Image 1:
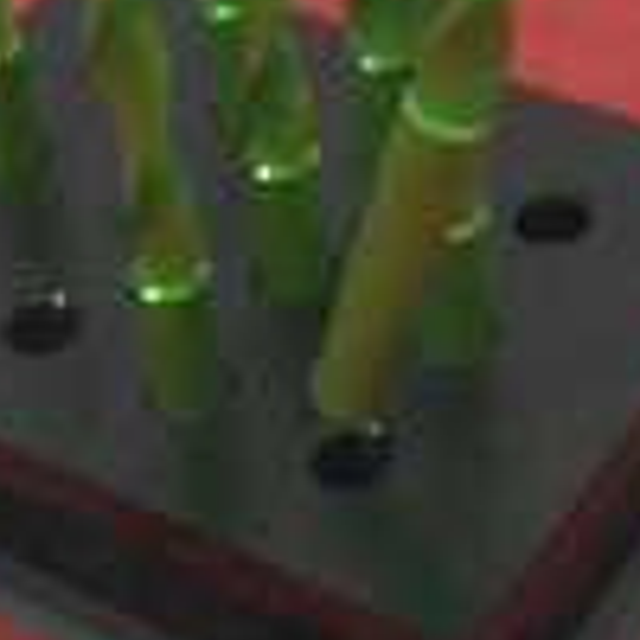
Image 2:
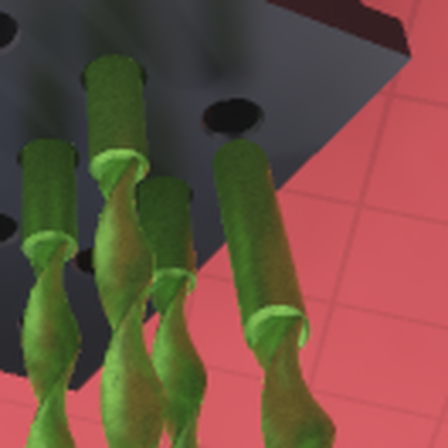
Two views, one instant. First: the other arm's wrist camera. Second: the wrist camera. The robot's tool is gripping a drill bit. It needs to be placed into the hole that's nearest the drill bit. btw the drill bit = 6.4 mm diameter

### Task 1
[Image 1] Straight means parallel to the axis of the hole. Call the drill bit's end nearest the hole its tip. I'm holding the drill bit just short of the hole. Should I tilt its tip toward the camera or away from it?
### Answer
Toward the camera.
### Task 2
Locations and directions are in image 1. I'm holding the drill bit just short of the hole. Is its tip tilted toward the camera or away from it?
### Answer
Away from the camera.
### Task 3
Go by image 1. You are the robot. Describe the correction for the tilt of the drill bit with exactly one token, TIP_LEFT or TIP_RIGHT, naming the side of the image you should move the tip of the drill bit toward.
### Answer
TIP_RIGHT
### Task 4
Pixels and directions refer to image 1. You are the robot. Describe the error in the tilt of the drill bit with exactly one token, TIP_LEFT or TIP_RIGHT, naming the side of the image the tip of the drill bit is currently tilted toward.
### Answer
TIP_LEFT
